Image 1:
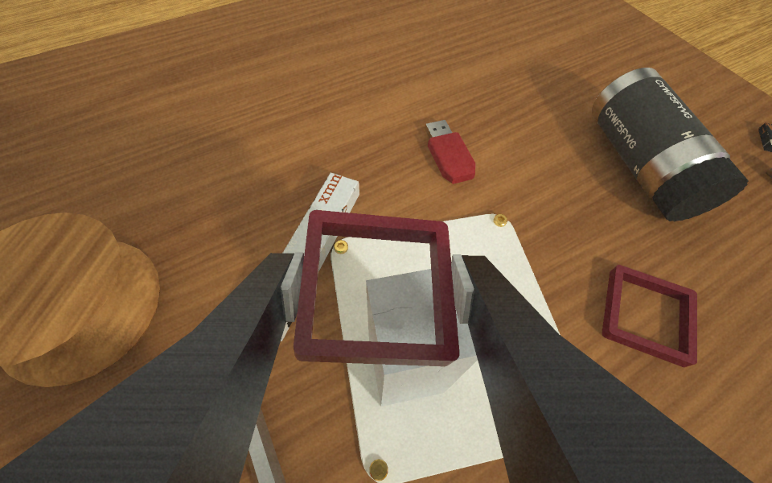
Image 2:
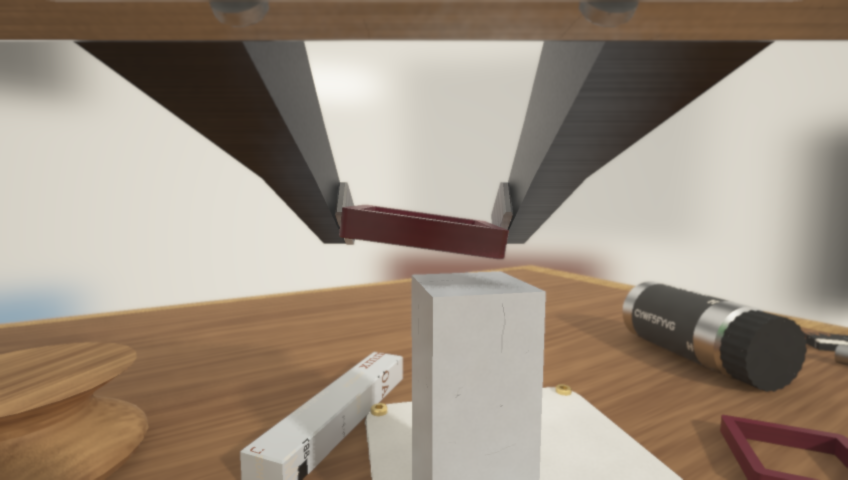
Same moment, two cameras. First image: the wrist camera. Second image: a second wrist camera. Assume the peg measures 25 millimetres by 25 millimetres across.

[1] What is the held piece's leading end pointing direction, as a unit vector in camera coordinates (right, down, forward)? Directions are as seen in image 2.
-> [-0.14, 0.98, 0.11]
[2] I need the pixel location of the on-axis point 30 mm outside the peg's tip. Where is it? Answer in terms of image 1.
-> (438, 263)
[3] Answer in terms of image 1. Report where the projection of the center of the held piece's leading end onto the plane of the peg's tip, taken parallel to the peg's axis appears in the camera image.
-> (376, 304)
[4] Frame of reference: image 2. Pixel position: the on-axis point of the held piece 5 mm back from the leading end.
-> (425, 219)
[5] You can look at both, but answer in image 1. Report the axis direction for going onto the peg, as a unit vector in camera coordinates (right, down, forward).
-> [-0.02, 0.50, 0.87]
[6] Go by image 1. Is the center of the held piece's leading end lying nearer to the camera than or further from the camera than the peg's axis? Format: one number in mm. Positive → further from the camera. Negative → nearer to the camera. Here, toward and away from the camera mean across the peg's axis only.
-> +0.8
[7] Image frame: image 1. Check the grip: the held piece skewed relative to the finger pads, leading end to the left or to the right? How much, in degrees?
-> 7.9 deg left
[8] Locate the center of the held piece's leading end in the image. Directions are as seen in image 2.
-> (422, 240)
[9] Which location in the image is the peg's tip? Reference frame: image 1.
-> (422, 315)
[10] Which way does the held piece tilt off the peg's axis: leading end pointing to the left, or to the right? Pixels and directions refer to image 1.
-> Left
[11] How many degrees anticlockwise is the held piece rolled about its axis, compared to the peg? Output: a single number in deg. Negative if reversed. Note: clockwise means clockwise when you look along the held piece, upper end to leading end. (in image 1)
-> -11.8
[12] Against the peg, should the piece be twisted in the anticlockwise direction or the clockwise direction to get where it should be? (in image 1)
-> anticlockwise
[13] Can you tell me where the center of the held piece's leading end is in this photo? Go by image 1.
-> (376, 290)
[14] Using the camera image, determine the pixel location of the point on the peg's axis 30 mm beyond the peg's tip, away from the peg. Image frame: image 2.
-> (473, 155)
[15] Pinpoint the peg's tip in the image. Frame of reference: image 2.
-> (471, 282)
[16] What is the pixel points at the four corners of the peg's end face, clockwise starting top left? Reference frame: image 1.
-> (365, 280), (454, 264), (483, 354), (384, 375)
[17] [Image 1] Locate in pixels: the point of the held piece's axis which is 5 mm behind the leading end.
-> (379, 281)
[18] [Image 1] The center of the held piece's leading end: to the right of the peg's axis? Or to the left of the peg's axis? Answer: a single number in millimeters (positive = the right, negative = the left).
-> -12.2
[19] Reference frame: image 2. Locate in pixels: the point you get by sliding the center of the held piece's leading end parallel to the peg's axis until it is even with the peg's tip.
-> (422, 280)
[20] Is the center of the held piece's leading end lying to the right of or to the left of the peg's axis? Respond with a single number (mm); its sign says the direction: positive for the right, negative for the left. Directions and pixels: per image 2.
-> -12.1
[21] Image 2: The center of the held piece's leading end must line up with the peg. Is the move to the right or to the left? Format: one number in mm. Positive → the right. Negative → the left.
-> +12.1
